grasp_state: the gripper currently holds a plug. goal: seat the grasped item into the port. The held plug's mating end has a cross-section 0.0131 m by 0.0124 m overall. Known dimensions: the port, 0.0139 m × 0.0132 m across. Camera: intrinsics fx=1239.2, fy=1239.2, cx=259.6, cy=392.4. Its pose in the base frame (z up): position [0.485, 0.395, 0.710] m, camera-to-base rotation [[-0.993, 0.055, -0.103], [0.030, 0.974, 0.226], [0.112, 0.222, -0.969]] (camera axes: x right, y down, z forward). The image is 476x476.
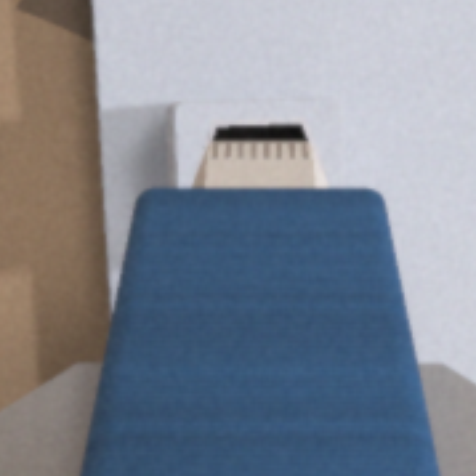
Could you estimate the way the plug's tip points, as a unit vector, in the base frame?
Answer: [-0.12, -0.34, -0.93]
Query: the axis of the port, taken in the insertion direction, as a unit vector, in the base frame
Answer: [0.00, 0.00, -1.00]
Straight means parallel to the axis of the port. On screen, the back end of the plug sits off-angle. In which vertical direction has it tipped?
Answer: Down
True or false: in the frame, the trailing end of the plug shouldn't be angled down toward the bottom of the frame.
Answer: True
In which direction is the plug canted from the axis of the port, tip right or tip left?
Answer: right
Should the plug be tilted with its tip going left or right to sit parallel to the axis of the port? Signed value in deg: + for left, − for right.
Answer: 6
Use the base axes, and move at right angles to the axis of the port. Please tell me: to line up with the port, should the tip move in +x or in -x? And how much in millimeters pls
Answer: -x, 3.3 mm
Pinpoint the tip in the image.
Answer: (260, 205)
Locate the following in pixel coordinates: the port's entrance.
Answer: (260, 183)
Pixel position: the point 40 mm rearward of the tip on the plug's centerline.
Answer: (260, 463)
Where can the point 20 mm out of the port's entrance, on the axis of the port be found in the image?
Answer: (283, 195)
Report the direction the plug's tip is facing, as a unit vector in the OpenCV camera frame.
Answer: [0.00, -0.55, 0.84]
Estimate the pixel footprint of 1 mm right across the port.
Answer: 8.7
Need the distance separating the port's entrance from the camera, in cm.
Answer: 14.4 cm
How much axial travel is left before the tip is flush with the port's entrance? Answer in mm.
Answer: Unclear from nearly end-on: probably 24 to 39 mm. A side view would settle it.
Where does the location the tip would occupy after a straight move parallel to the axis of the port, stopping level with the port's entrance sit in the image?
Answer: (232, 186)
